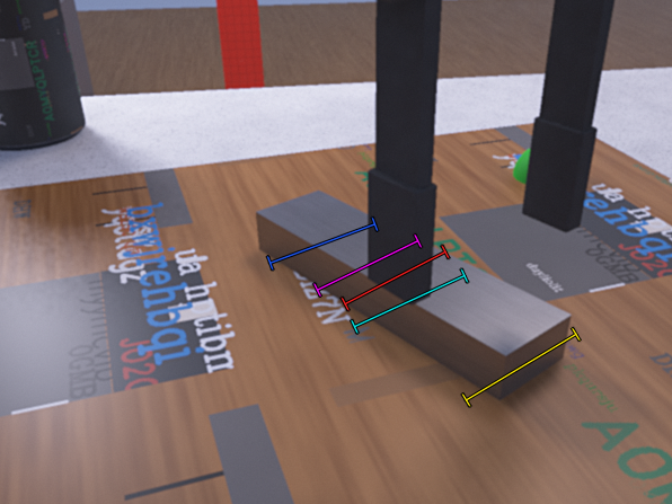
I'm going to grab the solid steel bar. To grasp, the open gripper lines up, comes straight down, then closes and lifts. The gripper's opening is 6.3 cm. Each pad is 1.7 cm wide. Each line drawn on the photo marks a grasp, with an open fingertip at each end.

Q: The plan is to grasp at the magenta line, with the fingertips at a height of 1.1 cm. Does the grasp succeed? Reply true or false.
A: true
